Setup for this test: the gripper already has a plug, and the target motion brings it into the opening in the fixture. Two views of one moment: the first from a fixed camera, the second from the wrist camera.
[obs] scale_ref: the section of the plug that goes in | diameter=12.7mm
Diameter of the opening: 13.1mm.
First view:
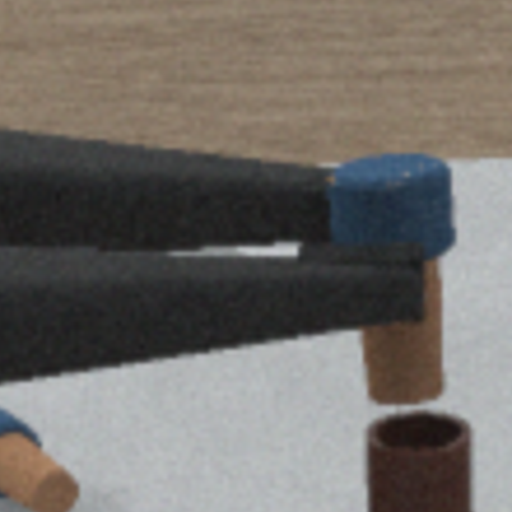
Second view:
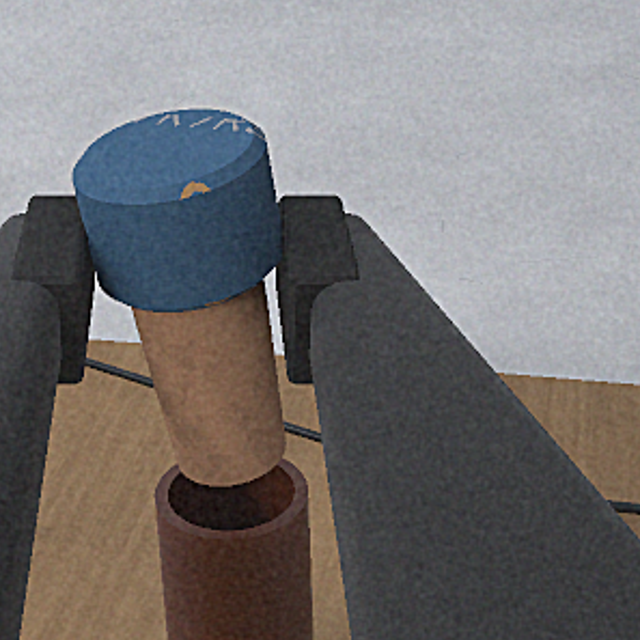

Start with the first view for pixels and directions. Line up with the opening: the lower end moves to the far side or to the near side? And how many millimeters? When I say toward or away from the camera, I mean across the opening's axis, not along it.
0 mm
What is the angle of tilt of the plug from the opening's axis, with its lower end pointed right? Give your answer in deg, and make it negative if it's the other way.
3
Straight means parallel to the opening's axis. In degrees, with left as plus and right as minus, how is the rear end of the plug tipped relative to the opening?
+3°
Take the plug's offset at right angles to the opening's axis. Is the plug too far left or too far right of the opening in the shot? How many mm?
Left, 2 mm
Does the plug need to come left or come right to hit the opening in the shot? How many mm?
Right, 2 mm
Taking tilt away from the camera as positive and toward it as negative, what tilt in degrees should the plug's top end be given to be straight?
-7°
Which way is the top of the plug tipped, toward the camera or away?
away
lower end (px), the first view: [406, 394]
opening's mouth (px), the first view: [418, 432]
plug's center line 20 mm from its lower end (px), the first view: [395, 261]
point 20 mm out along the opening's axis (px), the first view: [414, 305]
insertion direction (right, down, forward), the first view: [0.03, 0.87, 0.50]
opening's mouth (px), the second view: [231, 491]
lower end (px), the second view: [231, 450]
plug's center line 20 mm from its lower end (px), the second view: [194, 279]
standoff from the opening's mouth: 6 mm
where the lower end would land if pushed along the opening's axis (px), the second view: [234, 500]
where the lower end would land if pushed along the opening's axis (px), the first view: [407, 433]
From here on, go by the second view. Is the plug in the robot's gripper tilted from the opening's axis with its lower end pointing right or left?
right
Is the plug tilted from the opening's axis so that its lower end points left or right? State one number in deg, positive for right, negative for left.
7
